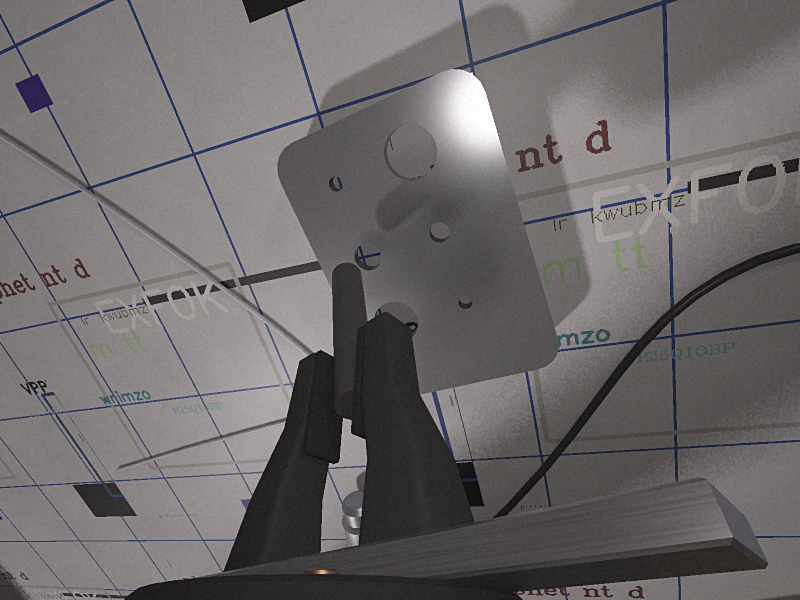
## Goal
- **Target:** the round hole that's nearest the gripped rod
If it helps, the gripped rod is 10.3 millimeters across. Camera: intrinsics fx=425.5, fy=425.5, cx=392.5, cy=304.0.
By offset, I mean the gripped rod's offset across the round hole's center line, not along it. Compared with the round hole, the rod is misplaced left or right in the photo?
Left

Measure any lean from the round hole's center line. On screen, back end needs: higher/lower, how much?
Higher, 9°

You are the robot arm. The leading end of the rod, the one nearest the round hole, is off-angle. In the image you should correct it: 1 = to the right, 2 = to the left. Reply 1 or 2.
1
